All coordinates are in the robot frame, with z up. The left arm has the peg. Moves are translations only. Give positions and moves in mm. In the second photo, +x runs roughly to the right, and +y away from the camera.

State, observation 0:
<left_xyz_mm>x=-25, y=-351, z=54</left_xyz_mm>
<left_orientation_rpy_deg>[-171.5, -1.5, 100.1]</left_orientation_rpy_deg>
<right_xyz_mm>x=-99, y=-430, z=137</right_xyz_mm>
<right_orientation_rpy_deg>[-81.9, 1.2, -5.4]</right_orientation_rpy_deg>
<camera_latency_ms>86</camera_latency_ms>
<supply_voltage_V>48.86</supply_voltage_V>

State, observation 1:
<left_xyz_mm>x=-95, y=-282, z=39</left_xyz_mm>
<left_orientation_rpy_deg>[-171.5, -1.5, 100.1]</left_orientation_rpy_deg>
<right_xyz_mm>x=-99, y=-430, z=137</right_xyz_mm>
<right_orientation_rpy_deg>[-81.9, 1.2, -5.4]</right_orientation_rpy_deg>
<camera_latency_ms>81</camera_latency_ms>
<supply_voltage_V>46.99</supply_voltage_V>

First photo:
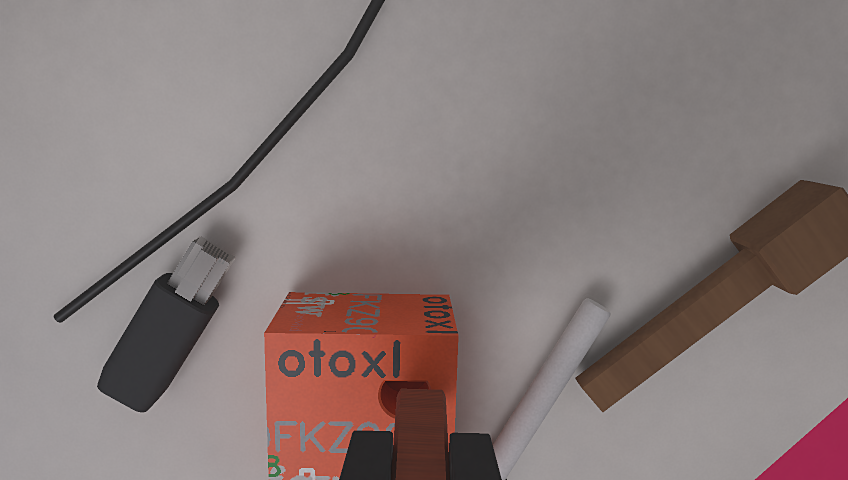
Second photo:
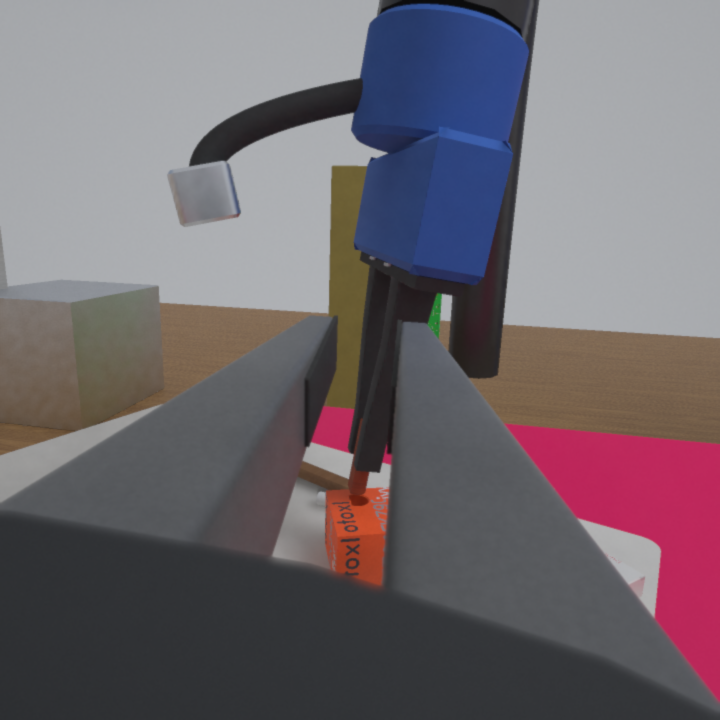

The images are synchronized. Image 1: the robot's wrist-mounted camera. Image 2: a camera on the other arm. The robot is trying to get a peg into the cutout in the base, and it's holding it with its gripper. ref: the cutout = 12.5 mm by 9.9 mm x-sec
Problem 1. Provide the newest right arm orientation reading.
[-81.9, 1.2, -5.4]

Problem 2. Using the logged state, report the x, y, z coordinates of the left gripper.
x=-95, y=-282, z=39

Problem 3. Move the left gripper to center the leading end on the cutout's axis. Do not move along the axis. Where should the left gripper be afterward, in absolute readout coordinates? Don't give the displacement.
x=-94, y=-286, z=39
